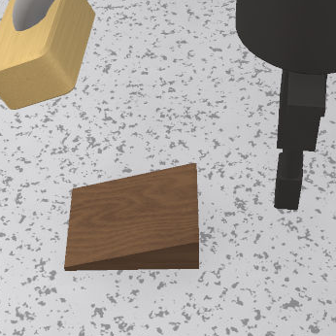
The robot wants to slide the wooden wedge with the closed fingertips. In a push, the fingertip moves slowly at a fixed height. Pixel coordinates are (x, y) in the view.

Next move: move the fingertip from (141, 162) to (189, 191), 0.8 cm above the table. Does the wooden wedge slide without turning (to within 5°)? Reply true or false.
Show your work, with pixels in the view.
In the view, it goes mostly right.
The center of mass is at (149, 219).
The push's line passes above the center of mass.
Pushing right, above the center of mass, turns it clockwise.
Answer: false
